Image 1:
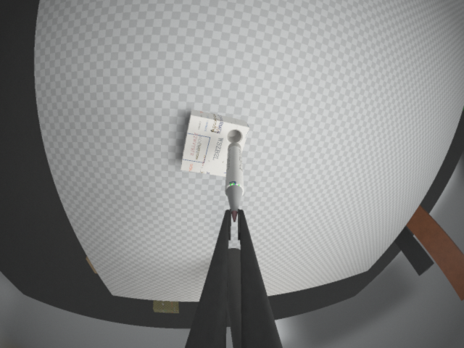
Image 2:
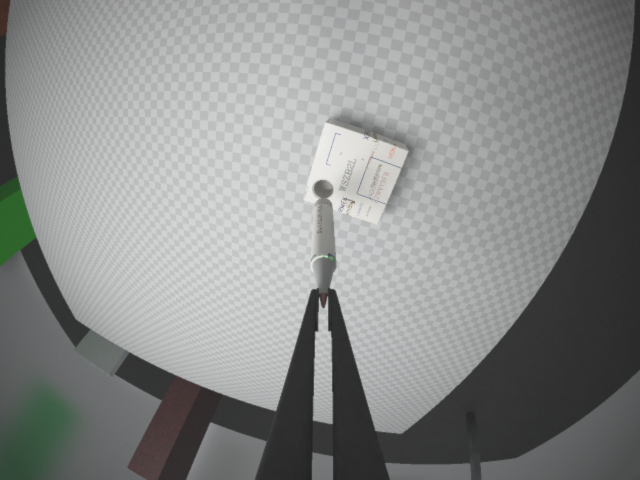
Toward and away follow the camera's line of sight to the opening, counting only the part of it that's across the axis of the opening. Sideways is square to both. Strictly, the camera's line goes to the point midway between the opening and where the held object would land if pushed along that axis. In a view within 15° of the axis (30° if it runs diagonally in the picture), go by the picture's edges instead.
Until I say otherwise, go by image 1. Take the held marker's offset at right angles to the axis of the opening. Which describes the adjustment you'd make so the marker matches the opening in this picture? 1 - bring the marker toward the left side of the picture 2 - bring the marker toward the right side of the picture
2
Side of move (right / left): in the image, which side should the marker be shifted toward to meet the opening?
Right
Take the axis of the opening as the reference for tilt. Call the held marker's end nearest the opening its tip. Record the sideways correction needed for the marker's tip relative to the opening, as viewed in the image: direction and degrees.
Left, 9°
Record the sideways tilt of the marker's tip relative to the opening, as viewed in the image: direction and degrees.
Right, 9°
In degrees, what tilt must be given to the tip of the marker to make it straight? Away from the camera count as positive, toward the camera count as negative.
-4°
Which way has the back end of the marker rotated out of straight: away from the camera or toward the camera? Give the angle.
Toward the camera, 4°
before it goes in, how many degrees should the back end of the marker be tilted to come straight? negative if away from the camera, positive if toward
-4°
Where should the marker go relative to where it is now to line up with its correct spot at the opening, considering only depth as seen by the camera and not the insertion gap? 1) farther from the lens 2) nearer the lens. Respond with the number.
1
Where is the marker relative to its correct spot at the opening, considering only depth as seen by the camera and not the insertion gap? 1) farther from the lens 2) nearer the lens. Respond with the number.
2
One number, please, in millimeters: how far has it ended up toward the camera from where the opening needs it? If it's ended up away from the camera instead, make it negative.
+3 mm
